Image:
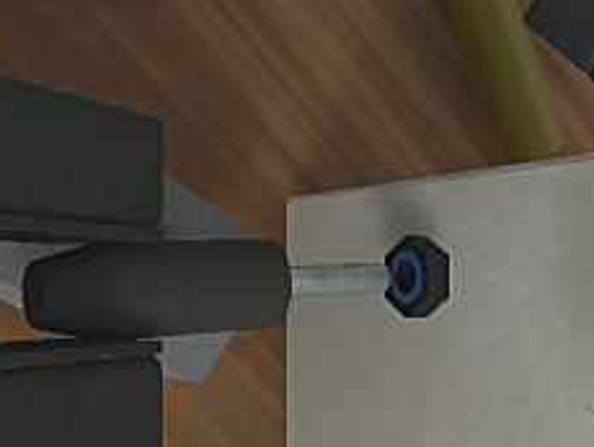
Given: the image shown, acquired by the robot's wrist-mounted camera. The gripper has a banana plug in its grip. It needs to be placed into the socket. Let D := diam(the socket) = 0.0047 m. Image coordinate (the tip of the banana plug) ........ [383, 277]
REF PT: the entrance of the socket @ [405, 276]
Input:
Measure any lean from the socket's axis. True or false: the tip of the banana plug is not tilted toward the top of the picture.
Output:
False
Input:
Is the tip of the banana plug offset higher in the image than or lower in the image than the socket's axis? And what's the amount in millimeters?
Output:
lower, 0.2 mm
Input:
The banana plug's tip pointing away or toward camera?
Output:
away
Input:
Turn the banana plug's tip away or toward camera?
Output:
toward
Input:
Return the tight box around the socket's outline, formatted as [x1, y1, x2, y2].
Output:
[395, 259, 416, 294]
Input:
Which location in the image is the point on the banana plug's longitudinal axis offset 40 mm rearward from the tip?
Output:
[93, 292]
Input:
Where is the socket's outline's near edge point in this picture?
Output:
[416, 276]
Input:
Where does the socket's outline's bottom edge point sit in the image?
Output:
[405, 294]
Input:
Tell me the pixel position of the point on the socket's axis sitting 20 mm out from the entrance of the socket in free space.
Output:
[274, 276]
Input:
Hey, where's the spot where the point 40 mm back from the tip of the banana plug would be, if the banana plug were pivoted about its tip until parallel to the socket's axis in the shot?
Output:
[87, 276]
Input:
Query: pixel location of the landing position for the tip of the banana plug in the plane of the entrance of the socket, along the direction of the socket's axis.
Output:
[401, 277]
